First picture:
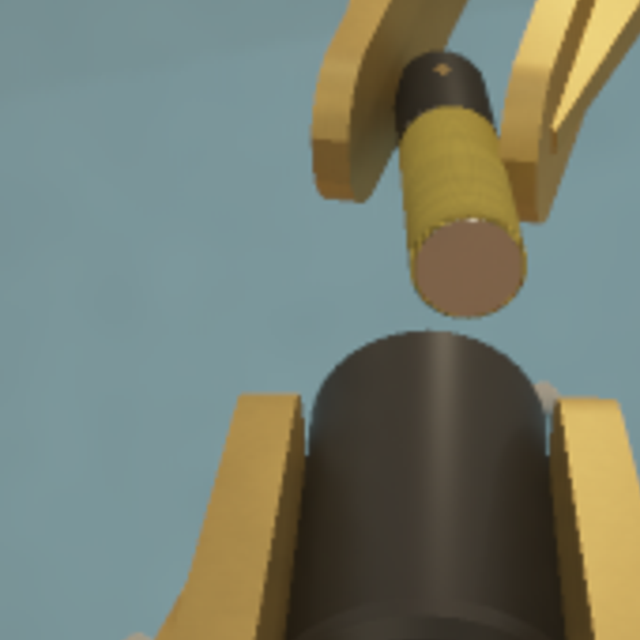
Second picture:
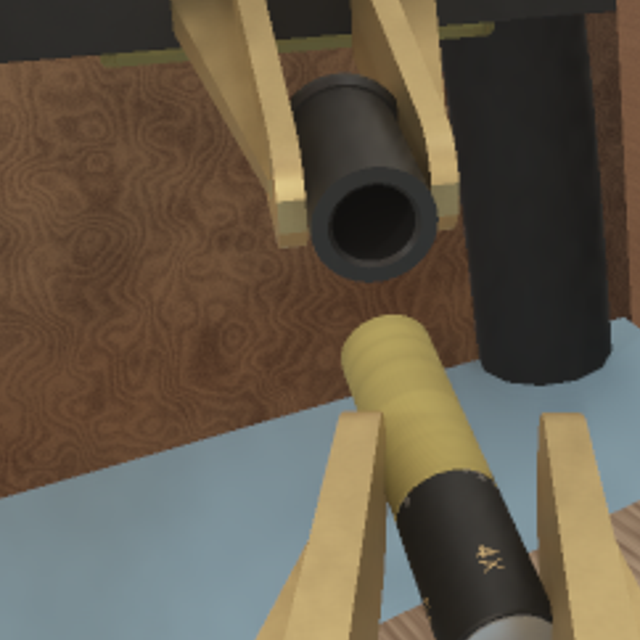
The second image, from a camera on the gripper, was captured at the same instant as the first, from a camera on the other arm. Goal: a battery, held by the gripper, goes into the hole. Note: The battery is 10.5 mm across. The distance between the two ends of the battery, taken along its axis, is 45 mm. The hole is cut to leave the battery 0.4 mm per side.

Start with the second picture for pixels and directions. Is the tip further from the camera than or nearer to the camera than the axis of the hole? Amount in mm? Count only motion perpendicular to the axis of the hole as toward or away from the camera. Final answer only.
Further, 1 mm
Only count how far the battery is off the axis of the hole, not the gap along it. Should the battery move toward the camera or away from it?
toward
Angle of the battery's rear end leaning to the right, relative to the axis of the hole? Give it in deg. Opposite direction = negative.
2
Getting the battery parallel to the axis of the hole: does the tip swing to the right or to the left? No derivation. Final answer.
Right
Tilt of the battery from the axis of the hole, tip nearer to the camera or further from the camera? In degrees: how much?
Nearer, 4 degrees
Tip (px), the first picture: (468, 268)
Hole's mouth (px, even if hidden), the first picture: (427, 430)
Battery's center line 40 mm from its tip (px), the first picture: (441, 106)
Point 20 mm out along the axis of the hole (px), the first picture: (429, 292)
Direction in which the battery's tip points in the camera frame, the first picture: [0.05, 0.40, -0.92]
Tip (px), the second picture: (385, 350)
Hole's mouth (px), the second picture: (375, 226)
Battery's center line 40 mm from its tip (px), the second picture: (492, 620)
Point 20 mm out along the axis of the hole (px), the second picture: (402, 301)
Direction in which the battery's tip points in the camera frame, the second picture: [-0.26, -0.50, 0.83]
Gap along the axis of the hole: 27 mm
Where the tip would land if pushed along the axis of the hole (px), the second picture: (350, 240)
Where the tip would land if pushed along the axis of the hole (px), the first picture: (474, 451)
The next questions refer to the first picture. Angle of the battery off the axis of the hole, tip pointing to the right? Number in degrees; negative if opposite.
3
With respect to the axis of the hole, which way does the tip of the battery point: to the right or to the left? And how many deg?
Right, 3 degrees
